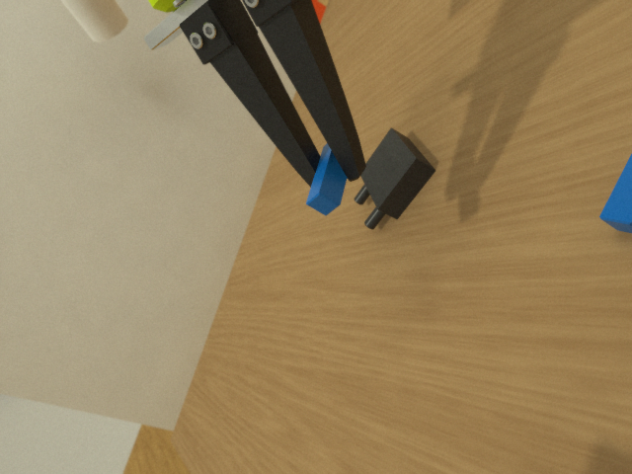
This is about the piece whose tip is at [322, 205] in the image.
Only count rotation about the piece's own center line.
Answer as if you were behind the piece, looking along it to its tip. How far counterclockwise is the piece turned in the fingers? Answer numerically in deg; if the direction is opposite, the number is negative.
-20

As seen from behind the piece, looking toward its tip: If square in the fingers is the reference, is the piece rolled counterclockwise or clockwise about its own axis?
clockwise

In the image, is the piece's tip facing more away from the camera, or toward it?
toward
